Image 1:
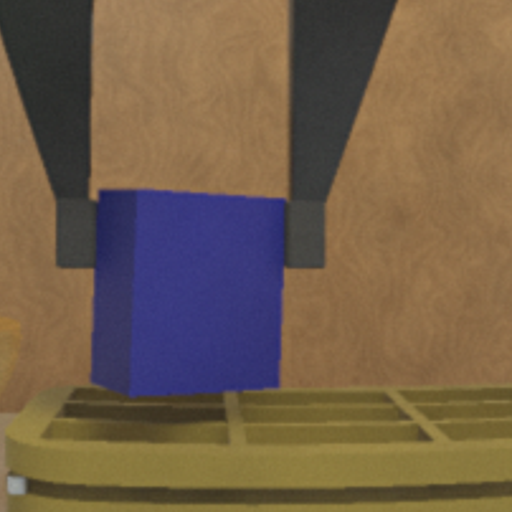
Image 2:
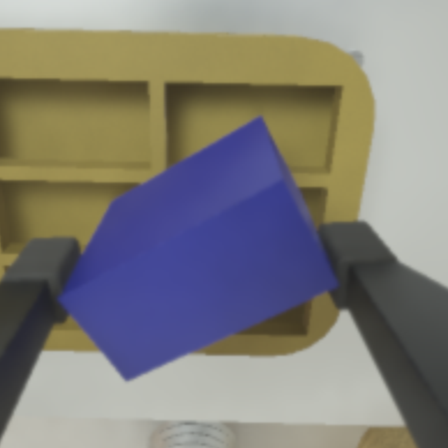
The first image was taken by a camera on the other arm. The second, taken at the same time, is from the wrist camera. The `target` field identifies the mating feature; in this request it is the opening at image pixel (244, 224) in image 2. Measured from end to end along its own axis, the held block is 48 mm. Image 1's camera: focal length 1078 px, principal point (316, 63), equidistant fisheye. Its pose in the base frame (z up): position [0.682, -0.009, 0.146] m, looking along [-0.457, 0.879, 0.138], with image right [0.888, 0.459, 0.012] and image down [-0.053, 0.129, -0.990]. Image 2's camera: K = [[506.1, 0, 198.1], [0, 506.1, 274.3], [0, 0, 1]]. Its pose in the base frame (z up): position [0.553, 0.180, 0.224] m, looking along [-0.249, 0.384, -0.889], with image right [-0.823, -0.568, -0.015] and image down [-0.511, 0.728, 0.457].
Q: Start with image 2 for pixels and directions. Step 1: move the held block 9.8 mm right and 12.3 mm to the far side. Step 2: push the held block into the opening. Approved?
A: No. Roll the held block 31.6° clockwise, as seen from its back end. Then make that move, and slide it straight in.
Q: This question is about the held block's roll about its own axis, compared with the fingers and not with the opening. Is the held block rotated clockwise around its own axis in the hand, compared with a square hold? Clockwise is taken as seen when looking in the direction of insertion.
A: No
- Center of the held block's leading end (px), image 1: (185, 386)
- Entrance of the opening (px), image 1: (142, 412)
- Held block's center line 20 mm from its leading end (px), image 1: (188, 307)
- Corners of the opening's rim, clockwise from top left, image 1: (64, 402), (225, 407), (227, 422), (53, 417)
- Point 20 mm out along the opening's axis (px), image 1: (143, 337)
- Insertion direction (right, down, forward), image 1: [-0.01, 0.99, -0.14]
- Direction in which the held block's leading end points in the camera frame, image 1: [-0.04, 0.99, -0.16]
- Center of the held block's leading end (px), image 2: (204, 195)
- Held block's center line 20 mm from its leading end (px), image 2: (201, 226)
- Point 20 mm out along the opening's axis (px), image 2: (249, 254)
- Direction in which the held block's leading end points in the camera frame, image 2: [0.04, -0.47, 0.88]
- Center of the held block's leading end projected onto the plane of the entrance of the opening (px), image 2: (204, 184)
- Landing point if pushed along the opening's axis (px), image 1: (185, 422)
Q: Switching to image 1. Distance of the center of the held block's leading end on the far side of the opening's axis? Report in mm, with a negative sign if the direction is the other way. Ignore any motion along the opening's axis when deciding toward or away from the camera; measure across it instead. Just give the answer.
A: -11.3
